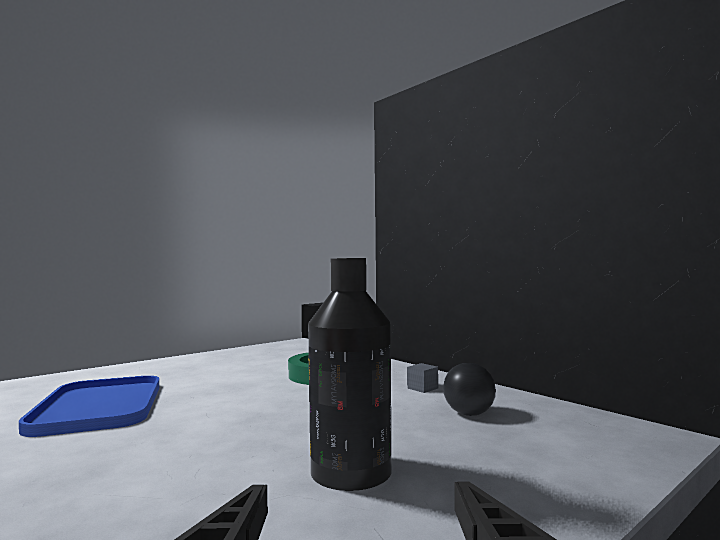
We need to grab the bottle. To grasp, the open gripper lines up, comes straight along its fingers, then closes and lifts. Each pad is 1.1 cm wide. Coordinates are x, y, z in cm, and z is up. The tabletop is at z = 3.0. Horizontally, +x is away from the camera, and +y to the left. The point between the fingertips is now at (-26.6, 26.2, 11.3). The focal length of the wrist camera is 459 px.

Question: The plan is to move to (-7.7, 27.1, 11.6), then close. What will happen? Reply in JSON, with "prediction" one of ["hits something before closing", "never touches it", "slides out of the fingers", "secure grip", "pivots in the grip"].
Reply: {"prediction": "secure grip"}
